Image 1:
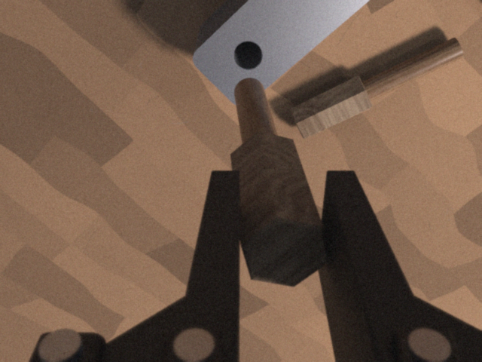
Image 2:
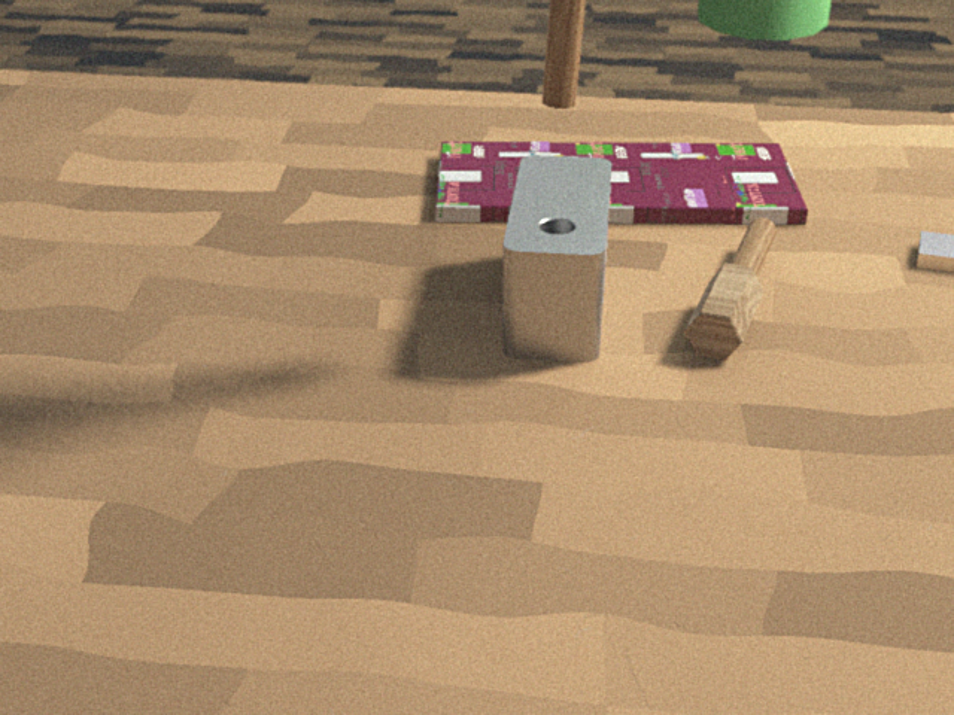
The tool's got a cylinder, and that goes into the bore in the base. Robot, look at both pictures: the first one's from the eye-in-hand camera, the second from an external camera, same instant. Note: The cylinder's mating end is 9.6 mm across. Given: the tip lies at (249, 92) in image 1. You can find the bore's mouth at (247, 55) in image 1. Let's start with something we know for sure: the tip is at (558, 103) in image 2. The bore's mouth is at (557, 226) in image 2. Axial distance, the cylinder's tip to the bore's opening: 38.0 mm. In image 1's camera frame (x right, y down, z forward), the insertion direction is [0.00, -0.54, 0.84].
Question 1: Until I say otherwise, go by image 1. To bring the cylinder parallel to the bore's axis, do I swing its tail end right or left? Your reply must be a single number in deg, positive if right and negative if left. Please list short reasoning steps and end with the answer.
Tip at (249, 92)
50 mm back along its center line: (268, 177)
If it were straight, that would be at (252, 178)
The difference has a component of 16.3 px right
At about 4.37 px/mm, that's 16.3 / 4.37 = 3.7 mm
Its tail end leans asin(3.7 / 50) = 4° that way, so its tip points left
Final answer: -4
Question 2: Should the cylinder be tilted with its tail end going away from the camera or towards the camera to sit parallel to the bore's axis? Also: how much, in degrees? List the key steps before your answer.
Tip at (249, 92)
50 mm back along its center line: (268, 177)
If it were straight, that would be at (252, 178)
The difference has a component of 0.7 px away from the camera
At about 3.69 px/mm, that's 0.7 / 3.69 = 0.2 mm
Its tail end leans asin(0.2 / 50) = 0° that way
Final answer: 0 degrees
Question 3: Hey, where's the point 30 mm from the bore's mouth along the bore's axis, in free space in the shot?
(248, 85)
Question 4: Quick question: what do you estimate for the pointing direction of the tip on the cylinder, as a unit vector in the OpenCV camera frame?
[-0.07, -0.54, 0.84]
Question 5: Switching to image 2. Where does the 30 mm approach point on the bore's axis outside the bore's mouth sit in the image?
(560, 131)
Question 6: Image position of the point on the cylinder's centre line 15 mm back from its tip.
(563, 51)
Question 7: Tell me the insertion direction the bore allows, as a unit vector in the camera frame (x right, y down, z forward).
[0.00, 0.85, 0.52]
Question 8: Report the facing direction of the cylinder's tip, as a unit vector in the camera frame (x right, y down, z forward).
[-0.06, 0.88, 0.48]
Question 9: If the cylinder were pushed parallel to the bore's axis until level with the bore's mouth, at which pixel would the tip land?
(554, 224)
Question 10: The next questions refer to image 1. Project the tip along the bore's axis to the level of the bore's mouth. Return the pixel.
(247, 52)
